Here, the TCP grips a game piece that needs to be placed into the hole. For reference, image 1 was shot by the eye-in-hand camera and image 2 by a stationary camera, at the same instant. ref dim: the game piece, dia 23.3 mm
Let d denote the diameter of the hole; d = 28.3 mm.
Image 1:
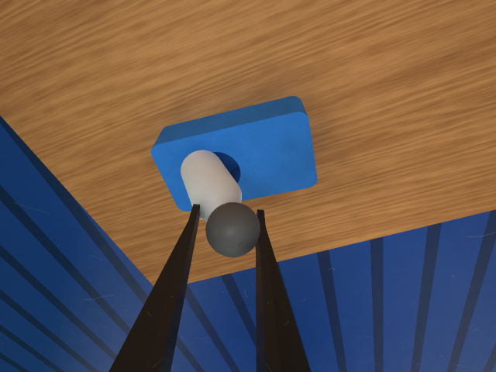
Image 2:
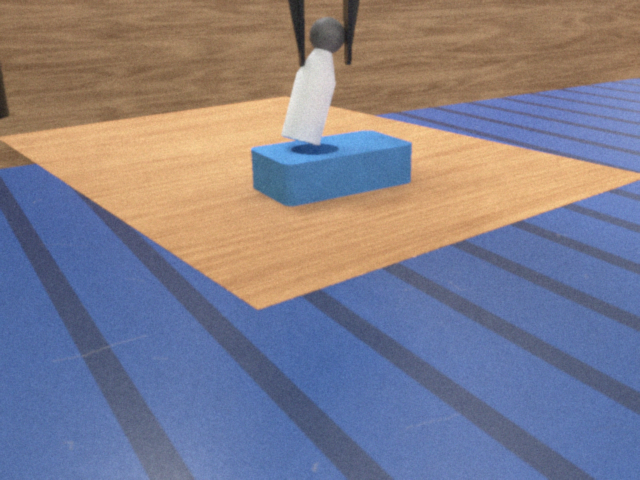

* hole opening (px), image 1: (216,173)
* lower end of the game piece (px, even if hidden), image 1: (201,169)
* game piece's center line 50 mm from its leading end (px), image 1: (224,213)
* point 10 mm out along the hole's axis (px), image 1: (214,183)
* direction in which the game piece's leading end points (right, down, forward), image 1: [-0.32, -0.41, 0.85]
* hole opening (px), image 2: (314,149)
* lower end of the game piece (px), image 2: (300,141)
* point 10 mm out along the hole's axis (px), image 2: (314,132)
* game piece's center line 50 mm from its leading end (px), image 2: (321,57)
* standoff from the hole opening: 0.004 m
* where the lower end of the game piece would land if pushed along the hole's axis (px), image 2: (300,148)
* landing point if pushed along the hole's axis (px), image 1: (202,165)

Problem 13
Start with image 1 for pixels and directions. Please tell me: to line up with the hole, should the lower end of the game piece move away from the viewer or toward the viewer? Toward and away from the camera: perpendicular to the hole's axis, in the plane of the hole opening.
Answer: away

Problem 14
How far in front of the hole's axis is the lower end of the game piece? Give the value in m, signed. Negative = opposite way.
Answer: 0.003

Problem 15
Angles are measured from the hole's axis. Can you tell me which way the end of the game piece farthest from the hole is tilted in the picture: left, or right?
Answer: Right

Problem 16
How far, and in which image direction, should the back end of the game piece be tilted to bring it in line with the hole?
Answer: 16° to the left

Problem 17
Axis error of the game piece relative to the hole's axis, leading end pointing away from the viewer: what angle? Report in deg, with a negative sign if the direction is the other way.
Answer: 14
